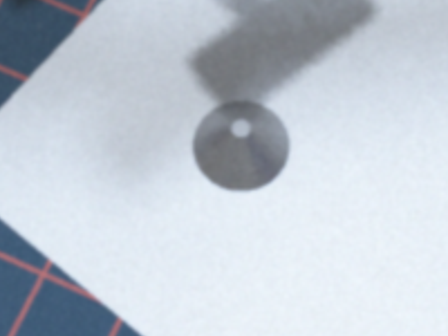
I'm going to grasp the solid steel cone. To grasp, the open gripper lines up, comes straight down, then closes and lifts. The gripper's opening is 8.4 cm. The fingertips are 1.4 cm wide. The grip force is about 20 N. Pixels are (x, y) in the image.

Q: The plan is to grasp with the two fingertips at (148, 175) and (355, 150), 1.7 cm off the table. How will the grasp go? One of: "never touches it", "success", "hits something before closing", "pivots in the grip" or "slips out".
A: never touches it
